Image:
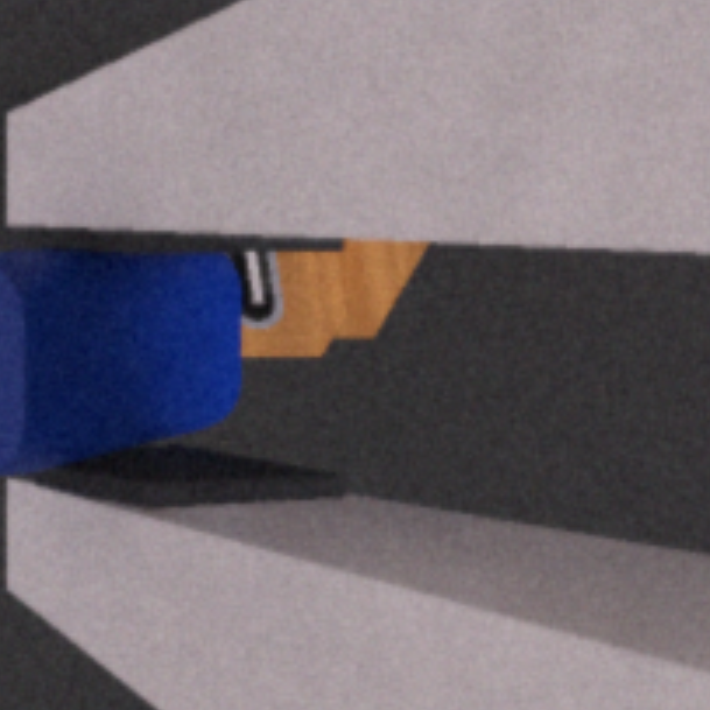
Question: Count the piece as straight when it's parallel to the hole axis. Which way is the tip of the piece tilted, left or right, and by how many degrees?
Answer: Right, 4 degrees

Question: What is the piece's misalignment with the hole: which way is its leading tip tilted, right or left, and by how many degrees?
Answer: Right, 4 degrees

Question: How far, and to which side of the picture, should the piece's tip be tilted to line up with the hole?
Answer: 4° to the left

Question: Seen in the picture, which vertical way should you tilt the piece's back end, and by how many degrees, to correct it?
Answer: Down, 21°

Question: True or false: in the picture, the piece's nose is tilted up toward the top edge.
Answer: False

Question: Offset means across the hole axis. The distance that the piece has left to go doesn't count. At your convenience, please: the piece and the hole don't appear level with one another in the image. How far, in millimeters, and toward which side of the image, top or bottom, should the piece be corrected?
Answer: Toward the bottom, 5.1 mm

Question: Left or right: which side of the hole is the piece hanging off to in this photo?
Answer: right

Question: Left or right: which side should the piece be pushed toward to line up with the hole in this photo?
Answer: left

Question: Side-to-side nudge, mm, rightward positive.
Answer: -4.1 mm
